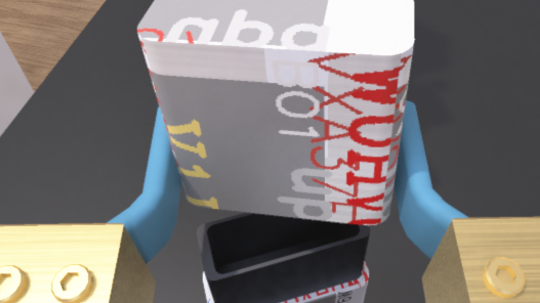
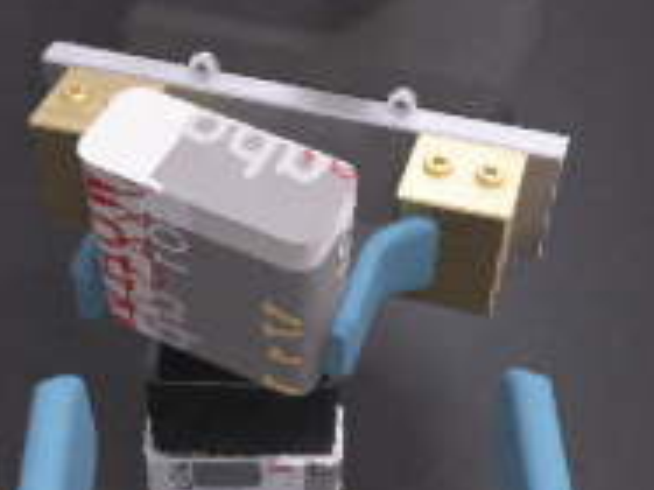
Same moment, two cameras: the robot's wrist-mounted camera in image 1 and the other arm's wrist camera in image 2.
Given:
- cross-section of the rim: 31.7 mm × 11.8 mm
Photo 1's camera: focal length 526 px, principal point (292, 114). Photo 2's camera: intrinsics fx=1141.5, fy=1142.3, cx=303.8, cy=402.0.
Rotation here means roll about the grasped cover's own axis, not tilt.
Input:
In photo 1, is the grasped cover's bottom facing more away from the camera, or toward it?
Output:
Away
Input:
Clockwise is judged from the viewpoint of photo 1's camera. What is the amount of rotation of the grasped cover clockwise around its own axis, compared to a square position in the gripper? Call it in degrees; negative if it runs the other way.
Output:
10
